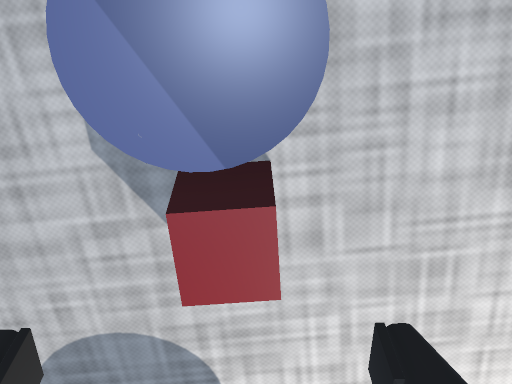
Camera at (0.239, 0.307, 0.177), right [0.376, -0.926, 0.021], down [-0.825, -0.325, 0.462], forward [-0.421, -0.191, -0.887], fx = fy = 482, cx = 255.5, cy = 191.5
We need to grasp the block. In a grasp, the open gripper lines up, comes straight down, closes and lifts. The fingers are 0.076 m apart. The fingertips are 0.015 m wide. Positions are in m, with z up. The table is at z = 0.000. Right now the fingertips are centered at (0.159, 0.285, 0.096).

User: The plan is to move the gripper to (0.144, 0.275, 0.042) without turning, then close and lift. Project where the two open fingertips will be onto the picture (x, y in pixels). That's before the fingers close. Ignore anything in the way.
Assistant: (120, 268) and (340, 265)

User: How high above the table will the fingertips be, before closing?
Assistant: 0.042 m

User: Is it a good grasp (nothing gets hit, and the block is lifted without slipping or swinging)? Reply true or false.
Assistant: false

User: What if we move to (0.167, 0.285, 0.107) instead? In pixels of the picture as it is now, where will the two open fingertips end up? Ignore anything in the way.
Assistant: (23, 366) and (403, 359)
